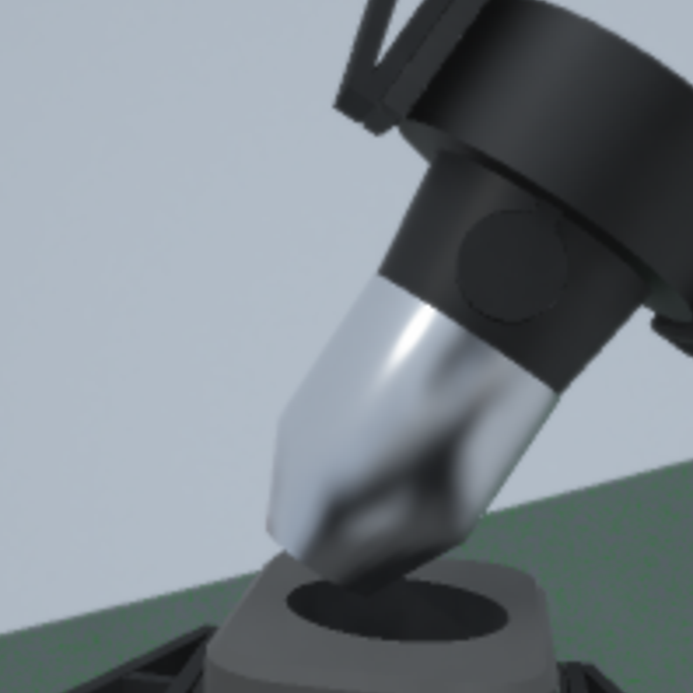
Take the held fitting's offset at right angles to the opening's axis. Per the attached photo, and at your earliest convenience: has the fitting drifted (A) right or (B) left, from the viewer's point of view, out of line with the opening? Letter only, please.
B
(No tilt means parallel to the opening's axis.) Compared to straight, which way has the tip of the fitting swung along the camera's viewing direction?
Toward the camera
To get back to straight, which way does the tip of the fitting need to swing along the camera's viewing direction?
Away from the camera
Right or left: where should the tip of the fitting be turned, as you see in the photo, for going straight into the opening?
right
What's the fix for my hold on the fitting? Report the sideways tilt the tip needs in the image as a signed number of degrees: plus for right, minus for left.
28.8°
